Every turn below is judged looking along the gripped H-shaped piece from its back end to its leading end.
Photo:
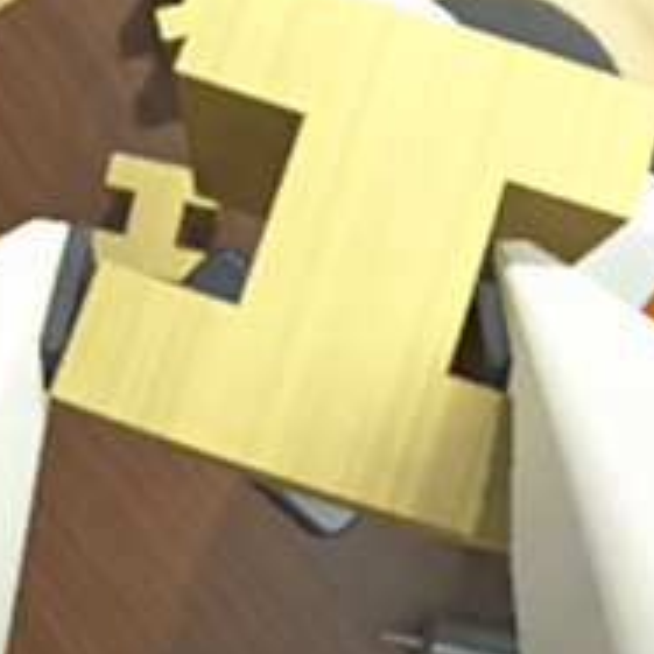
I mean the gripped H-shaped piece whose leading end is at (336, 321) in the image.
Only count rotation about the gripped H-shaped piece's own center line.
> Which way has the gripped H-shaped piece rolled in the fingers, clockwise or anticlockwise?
clockwise
